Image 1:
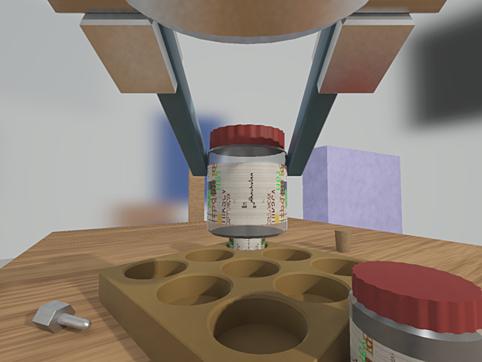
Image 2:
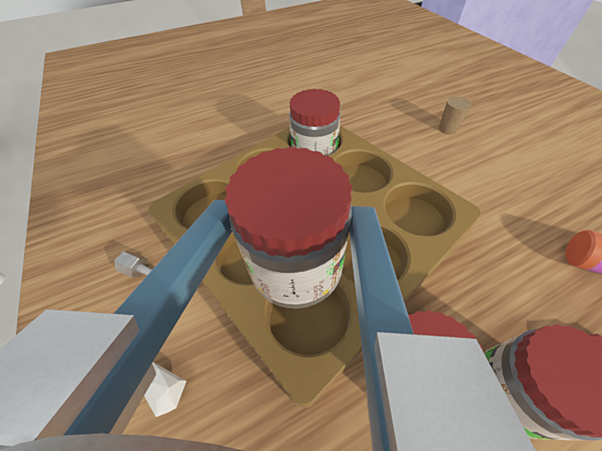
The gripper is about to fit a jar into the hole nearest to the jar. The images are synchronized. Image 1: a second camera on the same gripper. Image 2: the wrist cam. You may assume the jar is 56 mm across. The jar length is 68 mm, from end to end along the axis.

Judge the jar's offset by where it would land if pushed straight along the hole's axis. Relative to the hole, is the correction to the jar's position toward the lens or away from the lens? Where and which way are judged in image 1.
Toward the lens
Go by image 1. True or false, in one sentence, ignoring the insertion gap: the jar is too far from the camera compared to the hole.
True, it is too far from the camera.
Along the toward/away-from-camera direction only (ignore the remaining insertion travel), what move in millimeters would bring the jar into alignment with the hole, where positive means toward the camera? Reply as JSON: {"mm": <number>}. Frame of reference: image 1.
{"mm": 7}
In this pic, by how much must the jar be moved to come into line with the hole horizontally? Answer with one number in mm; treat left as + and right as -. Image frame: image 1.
-8 mm
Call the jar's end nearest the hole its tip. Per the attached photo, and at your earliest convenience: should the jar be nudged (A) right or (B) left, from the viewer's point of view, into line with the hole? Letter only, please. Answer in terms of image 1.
A
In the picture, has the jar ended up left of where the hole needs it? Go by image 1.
Yes
